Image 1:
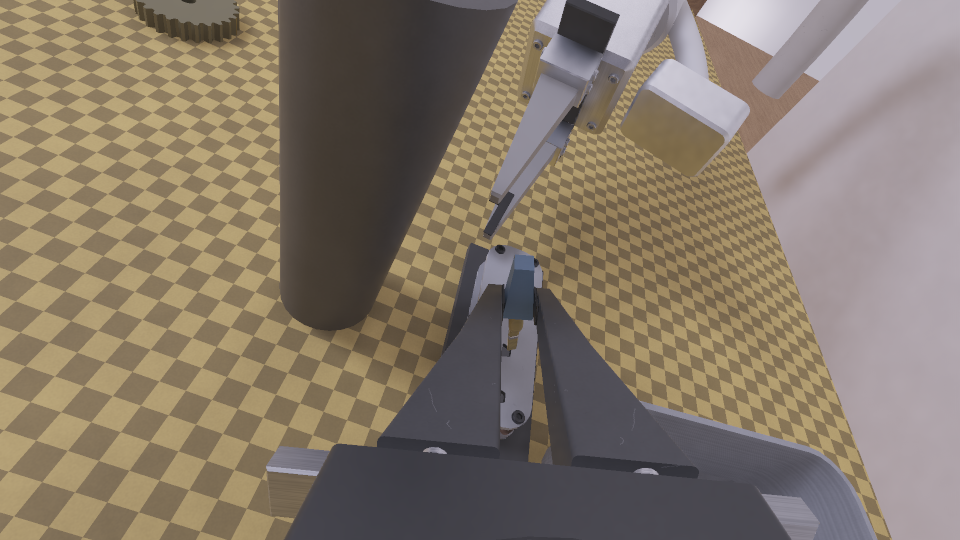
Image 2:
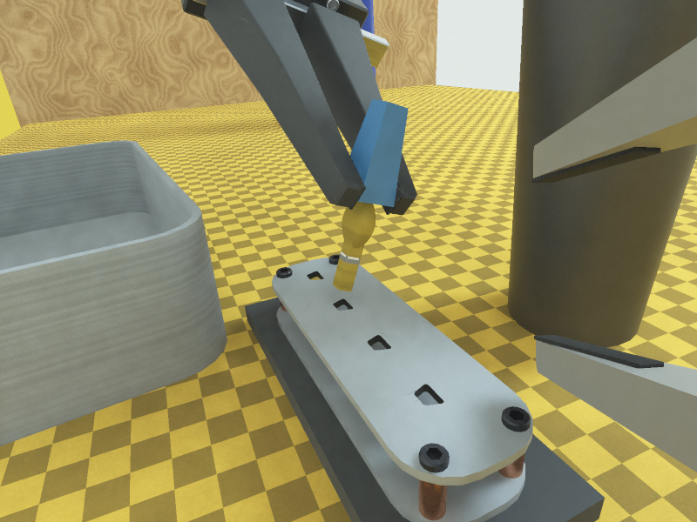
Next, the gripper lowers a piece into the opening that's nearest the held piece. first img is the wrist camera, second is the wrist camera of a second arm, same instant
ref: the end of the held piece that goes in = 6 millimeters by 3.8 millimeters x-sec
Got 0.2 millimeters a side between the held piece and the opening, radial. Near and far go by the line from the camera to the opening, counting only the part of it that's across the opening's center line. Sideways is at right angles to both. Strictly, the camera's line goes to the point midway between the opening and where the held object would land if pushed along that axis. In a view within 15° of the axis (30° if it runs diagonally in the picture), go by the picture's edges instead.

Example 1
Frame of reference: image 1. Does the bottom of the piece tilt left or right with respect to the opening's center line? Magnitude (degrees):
right, 17 degrees
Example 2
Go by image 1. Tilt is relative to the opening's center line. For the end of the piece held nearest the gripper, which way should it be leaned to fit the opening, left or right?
right
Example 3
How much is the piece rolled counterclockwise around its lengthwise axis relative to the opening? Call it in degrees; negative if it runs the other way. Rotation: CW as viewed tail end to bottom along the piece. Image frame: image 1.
5
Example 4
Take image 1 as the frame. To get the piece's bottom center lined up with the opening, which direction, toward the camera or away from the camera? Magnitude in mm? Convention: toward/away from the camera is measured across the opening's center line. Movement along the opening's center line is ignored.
0 mm
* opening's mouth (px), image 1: (506, 351)
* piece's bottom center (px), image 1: (511, 344)
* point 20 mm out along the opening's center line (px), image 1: (527, 327)
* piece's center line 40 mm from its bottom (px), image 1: (521, 280)
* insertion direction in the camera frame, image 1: [-0.36, 0.60, 0.72]
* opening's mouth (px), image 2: (342, 305)
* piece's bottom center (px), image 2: (340, 287)
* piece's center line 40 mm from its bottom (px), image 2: (380, 141)
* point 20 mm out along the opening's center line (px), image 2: (337, 239)
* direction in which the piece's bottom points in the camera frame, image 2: [-0.25, 0.93, 0.28]
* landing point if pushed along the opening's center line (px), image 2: (342, 305)
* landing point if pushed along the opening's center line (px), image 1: (506, 351)
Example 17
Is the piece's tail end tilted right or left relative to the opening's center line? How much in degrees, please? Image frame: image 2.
right, 18 degrees
